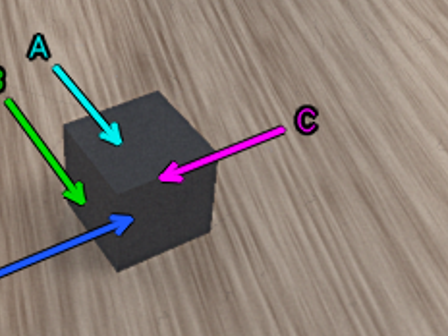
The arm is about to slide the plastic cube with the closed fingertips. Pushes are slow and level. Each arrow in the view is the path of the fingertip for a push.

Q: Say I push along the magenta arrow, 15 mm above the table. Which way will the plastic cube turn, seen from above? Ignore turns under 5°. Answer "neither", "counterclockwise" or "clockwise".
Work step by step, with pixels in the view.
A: The push goes from (281, 129) to (163, 177).
In the view, it goes mostly left.
The center of mass is at (138, 179). Projected to the push's height, it's at (138, 165).
The push's line passes below the center of mass.
Pushing left, below the center of mass, turns it clockwise.
Answer: clockwise
